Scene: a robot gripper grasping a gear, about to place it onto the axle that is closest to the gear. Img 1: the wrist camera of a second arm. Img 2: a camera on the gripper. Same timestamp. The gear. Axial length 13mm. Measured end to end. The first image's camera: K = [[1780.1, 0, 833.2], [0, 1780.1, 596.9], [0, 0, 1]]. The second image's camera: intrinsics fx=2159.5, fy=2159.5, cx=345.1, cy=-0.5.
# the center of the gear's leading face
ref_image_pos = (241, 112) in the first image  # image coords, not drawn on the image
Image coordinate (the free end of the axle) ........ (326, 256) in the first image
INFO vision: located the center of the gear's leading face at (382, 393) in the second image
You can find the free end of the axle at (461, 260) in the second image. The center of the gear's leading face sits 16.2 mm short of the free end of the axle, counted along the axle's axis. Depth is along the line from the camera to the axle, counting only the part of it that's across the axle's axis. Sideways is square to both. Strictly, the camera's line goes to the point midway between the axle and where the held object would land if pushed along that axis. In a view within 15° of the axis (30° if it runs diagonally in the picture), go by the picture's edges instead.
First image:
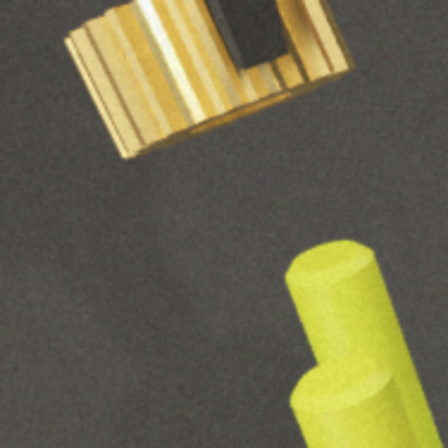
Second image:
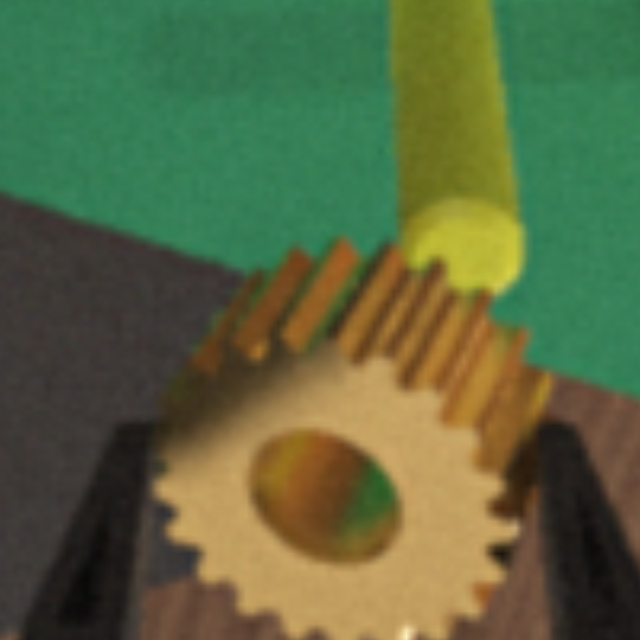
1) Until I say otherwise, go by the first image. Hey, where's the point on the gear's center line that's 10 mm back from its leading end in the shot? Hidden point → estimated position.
(199, 23)
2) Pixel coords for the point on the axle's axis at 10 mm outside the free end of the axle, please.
(294, 173)
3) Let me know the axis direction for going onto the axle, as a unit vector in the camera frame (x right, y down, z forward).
[0.18, 0.80, 0.57]
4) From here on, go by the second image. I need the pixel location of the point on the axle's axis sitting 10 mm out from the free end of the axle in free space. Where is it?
(468, 331)
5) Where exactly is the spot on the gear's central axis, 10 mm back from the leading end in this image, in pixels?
(338, 473)
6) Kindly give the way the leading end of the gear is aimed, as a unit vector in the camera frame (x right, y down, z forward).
[0.32, -0.41, 0.85]
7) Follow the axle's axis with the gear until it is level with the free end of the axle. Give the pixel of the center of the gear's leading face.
(379, 273)
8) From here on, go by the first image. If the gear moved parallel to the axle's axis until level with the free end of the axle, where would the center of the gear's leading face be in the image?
(293, 247)
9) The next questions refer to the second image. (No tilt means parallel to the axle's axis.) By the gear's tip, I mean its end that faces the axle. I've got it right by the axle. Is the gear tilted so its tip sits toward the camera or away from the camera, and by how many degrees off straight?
Tip away from the camera, 1.7°
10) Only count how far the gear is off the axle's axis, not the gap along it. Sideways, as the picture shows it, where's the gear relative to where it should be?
Too far left
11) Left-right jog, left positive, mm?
-6.8 mm
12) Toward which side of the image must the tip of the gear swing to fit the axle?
Left
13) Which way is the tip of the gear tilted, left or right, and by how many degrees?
Right, 18.9 degrees
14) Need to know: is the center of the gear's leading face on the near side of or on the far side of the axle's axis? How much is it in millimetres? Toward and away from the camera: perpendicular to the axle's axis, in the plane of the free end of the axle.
Far side, 0.9 mm
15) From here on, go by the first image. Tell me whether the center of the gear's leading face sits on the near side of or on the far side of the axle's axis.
Far side
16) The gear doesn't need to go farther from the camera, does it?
No, it doesn't.
